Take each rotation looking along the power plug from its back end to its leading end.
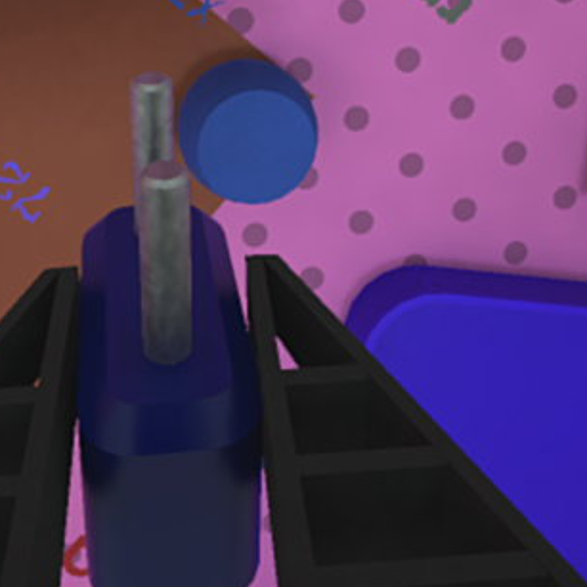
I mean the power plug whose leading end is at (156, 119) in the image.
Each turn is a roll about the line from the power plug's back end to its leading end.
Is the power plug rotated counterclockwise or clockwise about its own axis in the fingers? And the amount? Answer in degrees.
Clockwise, 4°
